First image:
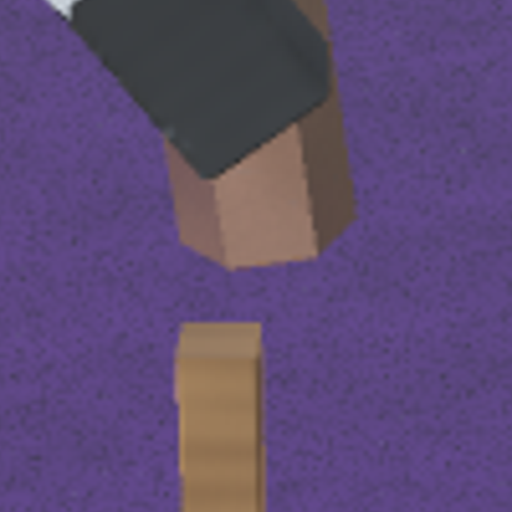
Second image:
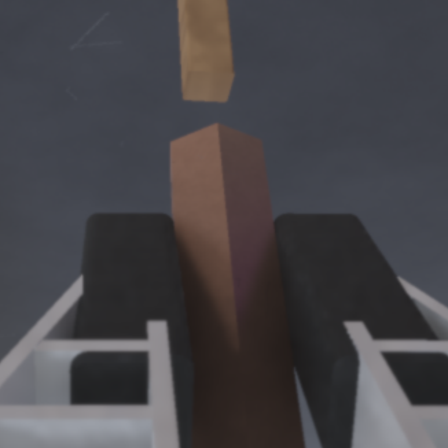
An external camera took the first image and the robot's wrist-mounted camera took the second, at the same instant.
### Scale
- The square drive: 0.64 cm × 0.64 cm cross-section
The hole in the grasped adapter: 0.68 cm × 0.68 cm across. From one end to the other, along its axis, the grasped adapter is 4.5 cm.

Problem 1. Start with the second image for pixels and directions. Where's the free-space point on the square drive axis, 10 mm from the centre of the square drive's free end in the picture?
(212, 145)
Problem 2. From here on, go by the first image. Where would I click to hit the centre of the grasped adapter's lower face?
(269, 232)
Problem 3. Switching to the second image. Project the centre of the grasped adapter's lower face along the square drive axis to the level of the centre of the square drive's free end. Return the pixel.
(211, 105)
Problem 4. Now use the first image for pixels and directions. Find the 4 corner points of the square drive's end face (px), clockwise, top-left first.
(182, 321), (262, 322), (256, 358), (175, 357)
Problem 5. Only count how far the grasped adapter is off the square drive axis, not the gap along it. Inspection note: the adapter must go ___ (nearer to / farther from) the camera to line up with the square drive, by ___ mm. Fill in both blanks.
Nearer to, 0.8 mm
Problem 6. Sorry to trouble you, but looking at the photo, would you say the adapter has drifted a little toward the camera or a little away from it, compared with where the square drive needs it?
away
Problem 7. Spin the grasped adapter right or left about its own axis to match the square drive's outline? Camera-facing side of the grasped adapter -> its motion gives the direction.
left
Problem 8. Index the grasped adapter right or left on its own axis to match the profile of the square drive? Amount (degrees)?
left, 6.6°
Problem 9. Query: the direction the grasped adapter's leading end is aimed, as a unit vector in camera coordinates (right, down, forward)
[0.09, 0.87, 0.49]
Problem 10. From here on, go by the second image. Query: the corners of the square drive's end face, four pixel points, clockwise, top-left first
(188, 70), (234, 73), (226, 102), (182, 99)
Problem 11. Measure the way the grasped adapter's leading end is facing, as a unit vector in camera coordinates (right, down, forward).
[0.00, -0.73, 0.68]
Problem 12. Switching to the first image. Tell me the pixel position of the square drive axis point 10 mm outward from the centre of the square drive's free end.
(215, 225)
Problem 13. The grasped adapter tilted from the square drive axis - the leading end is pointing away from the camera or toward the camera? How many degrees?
0.0°
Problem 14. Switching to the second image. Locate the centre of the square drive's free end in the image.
(208, 86)
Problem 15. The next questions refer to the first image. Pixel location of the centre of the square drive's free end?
(219, 340)
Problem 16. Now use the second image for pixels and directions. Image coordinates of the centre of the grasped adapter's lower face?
(214, 156)
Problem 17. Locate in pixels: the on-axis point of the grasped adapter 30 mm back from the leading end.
(232, 354)
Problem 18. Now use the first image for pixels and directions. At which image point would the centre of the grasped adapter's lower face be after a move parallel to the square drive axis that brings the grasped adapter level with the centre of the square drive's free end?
(272, 334)
